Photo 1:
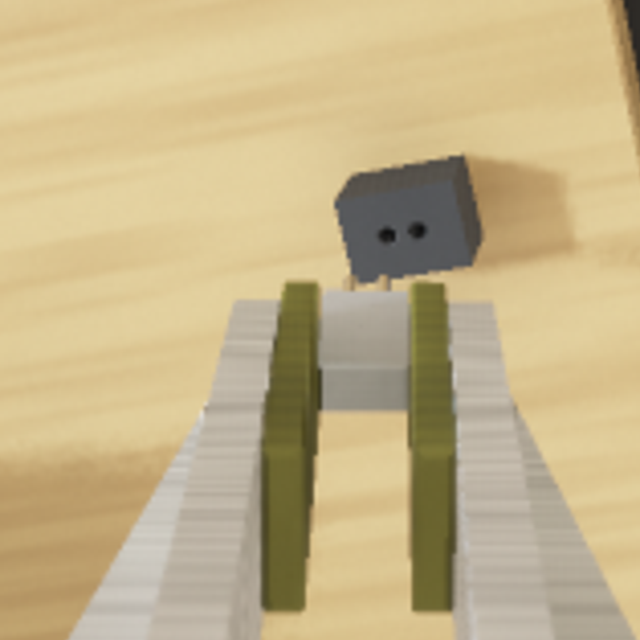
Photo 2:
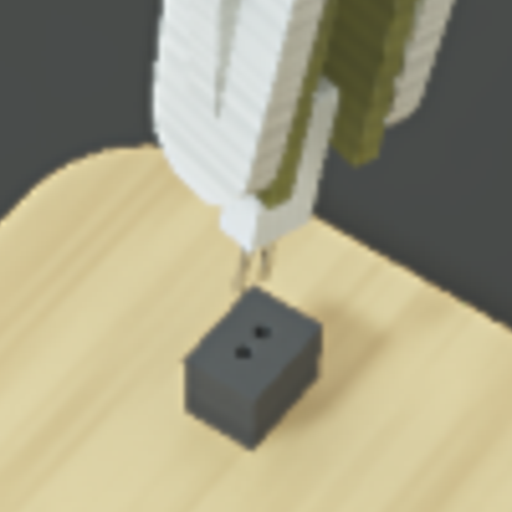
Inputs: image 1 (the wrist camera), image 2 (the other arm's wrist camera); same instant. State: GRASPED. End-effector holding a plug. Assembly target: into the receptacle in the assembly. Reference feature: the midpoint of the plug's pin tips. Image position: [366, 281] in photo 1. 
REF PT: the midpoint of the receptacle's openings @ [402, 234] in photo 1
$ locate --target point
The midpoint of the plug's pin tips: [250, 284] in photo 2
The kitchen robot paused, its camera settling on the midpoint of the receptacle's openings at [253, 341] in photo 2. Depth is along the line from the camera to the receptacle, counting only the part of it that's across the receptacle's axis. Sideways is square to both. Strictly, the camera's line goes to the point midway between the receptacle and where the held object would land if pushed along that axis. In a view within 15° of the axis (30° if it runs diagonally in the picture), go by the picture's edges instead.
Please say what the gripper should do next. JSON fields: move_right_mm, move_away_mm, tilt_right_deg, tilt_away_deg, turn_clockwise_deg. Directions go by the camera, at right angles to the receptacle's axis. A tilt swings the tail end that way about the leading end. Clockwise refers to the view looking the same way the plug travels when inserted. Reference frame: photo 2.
{"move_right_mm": 0.4, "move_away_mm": 1.3, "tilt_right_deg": -8, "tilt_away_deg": -6, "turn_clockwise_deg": -14}
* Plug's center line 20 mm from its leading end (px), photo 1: [363, 387]
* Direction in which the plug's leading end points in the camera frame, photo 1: [-0.04, -0.34, 0.94]
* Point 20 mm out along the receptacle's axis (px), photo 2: [259, 181]
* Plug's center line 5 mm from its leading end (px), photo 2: [260, 239]
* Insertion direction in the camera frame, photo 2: [-0.02, 0.50, 0.87]
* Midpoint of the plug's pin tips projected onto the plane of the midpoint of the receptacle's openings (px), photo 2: [248, 354]
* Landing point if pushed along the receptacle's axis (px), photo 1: [388, 241]
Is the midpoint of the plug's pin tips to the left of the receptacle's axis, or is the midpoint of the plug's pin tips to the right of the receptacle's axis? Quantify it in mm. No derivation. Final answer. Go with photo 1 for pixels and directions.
Left, 0.7 mm
